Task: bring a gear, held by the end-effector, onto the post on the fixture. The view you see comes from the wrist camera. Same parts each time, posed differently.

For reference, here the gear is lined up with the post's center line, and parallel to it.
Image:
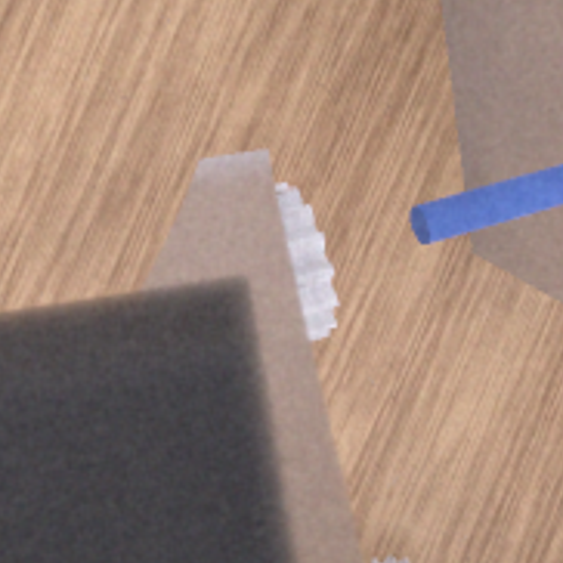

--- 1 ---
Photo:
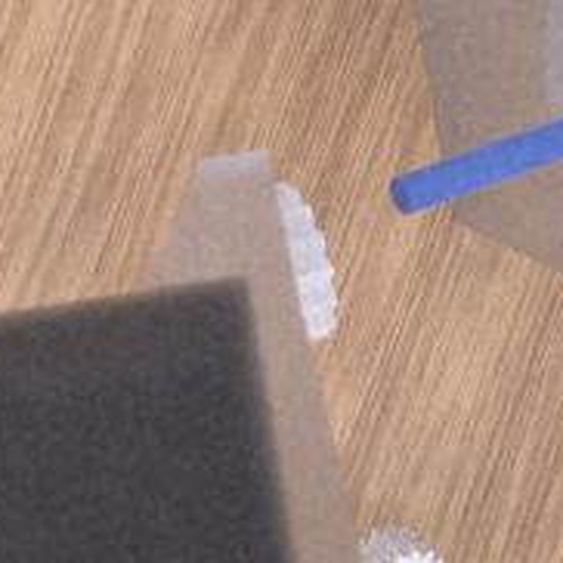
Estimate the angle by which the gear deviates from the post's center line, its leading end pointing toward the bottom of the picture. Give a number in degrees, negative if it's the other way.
4
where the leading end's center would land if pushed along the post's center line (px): [411, 219]

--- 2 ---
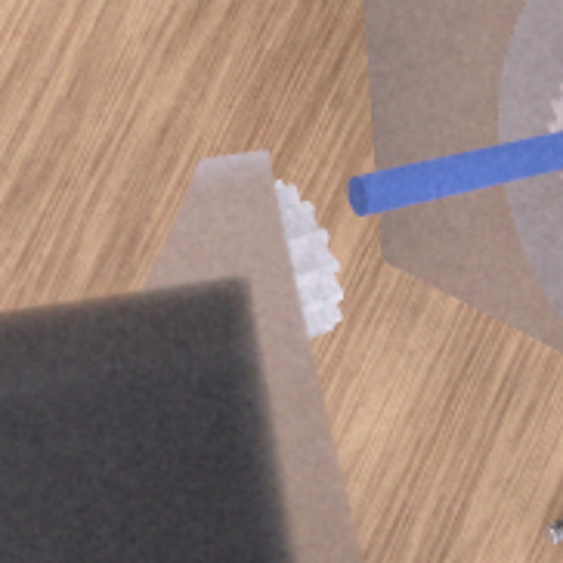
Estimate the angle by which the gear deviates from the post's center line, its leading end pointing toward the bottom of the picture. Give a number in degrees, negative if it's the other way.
-6
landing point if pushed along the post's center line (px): [360, 240]

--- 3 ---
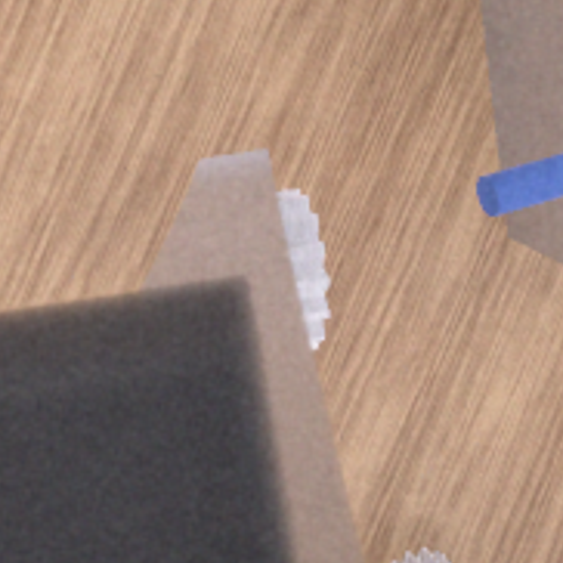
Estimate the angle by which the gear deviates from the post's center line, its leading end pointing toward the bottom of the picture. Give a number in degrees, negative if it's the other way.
10
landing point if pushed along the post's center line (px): [462, 222]
